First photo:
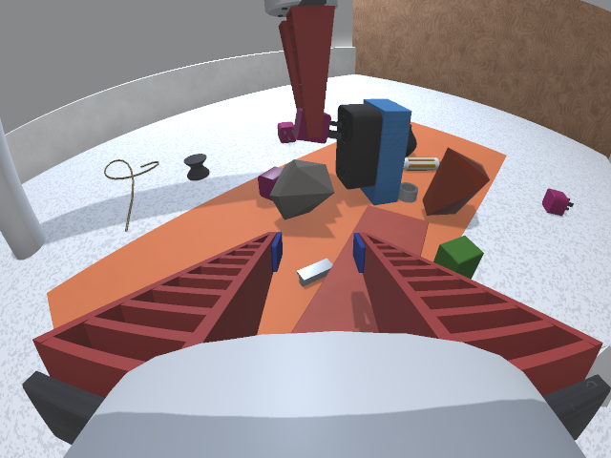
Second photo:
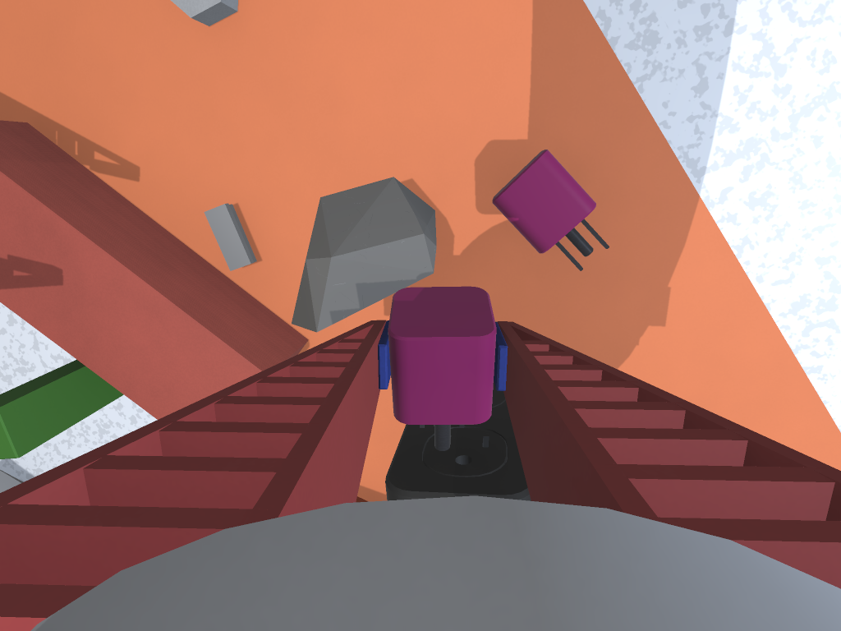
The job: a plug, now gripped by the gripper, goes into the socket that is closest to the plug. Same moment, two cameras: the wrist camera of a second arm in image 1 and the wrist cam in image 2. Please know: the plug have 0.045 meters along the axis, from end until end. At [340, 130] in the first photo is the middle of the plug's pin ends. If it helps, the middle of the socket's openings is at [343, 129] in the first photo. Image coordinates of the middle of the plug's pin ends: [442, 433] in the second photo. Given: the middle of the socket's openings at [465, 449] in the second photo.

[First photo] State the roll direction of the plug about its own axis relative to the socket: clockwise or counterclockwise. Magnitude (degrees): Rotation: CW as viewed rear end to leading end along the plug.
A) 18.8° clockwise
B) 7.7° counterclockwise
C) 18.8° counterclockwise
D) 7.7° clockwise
B
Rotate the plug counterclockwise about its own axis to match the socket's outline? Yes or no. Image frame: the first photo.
No
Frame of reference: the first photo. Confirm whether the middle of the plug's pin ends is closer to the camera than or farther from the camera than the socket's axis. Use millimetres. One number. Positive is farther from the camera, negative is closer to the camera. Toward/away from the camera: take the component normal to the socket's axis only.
-7.0
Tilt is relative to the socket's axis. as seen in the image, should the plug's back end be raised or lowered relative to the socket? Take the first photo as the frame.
it should be lowered.
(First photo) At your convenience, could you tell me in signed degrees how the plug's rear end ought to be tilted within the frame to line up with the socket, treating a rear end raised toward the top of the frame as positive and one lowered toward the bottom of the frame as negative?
-13.7°
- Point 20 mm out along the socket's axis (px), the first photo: [325, 130]
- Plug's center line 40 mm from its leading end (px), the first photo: [301, 124]
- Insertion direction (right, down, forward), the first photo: [0.97, -0.17, 0.19]
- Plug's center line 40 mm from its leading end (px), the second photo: [441, 324]
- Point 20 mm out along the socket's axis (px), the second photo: [462, 392]
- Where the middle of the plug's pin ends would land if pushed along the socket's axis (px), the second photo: [443, 451]
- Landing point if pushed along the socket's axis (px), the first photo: [346, 130]
